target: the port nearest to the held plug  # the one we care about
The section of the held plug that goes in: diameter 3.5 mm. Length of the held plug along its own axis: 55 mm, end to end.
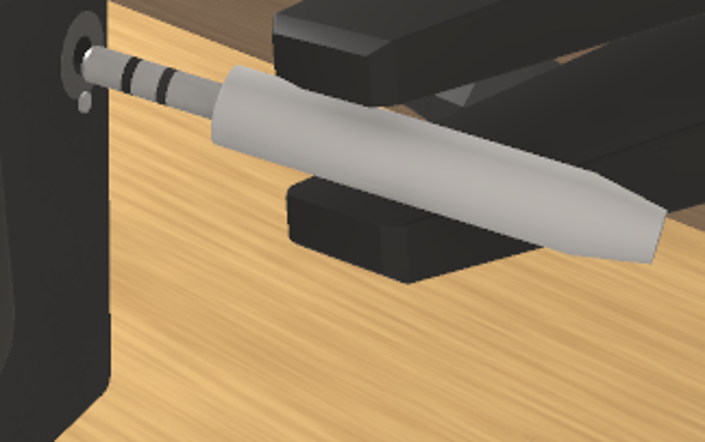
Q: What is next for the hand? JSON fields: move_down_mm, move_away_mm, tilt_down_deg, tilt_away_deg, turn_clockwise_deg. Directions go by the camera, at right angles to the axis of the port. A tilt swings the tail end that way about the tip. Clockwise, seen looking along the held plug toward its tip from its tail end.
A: {"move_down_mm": -0.5, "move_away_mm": 3.5, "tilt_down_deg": -7, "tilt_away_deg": -7, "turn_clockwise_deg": 0}
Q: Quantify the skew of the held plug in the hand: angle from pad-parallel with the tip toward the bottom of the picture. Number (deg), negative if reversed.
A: -16
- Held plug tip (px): (87, 61)
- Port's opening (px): (82, 55)
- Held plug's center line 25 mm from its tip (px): (339, 139)
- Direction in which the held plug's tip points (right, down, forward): [-0.94, -0.29, 0.16]
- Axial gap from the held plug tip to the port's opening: 2.3 mm
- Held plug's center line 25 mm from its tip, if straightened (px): (338, 103)
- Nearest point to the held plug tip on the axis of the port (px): (104, 58)
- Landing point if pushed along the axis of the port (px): (64, 58)
